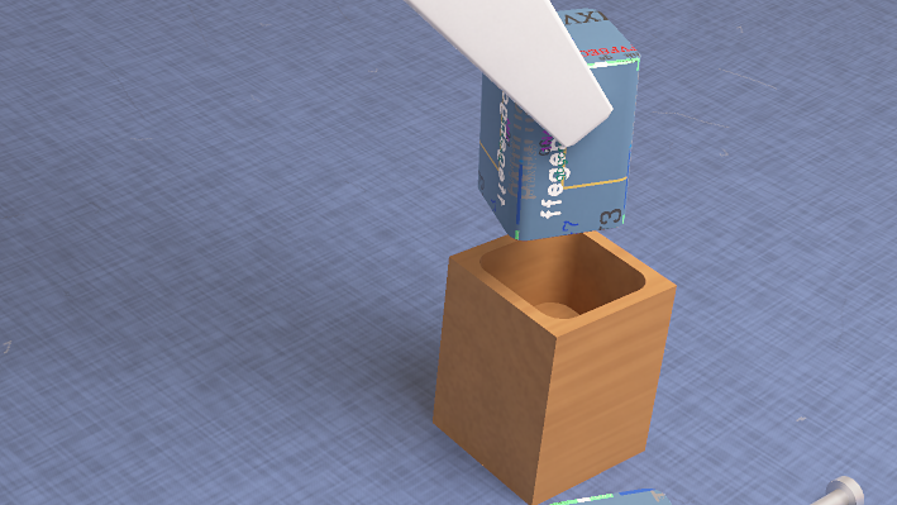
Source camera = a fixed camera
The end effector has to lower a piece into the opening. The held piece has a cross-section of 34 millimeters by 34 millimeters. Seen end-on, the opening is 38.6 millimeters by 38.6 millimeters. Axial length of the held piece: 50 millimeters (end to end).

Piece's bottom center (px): [550, 203]
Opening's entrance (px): [562, 270]
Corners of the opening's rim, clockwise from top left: [469, 259], [566, 221], [656, 282], [557, 324]
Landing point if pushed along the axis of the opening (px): [539, 282]
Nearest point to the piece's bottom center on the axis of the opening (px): [573, 192]
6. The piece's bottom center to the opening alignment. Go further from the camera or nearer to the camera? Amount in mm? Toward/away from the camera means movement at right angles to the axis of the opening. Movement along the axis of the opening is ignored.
7.8 mm further
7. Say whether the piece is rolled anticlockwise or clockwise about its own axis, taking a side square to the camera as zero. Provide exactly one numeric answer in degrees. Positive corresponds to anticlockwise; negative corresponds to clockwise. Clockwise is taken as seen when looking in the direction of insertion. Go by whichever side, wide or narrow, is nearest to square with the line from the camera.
22
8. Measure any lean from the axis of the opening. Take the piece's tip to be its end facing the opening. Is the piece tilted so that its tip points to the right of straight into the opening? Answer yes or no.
yes
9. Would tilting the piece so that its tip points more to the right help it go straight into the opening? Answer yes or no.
no
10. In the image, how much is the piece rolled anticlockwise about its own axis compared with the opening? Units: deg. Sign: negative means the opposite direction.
-22
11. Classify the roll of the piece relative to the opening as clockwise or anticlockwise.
Clockwise
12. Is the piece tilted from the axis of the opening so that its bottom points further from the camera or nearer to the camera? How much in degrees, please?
0°
